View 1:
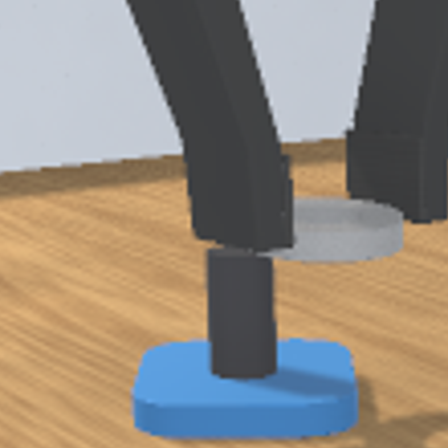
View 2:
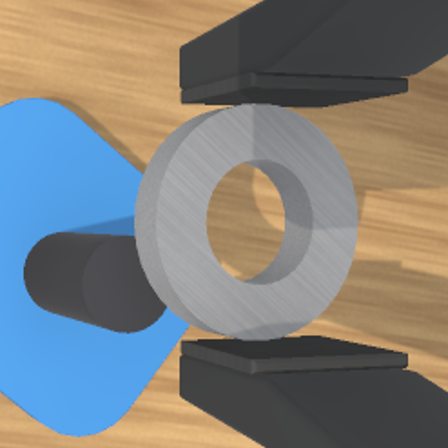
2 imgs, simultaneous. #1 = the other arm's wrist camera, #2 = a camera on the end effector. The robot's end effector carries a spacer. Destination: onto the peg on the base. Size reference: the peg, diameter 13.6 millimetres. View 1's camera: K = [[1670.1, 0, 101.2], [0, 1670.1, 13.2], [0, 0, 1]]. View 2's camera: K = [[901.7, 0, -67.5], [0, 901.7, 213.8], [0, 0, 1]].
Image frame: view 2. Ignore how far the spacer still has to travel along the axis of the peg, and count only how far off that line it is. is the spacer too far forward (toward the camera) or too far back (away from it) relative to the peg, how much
too far back, 14.3 mm

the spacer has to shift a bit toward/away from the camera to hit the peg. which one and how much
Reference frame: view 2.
toward, 14.3 mm

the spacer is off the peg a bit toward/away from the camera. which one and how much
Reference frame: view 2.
away, 14.3 mm

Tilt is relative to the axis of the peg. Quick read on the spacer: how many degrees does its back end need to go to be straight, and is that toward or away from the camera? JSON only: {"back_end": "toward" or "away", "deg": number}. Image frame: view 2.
{"back_end": "toward", "deg": 3.5}

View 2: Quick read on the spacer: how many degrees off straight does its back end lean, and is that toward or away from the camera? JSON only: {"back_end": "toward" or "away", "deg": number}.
{"back_end": "away", "deg": 3.5}

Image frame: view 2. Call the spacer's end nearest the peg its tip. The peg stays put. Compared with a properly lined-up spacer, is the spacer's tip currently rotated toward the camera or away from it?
The tip is rotated 3.5° toward the camera.

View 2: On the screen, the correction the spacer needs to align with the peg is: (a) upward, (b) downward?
(b) downward

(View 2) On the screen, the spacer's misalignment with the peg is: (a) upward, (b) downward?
(a) upward
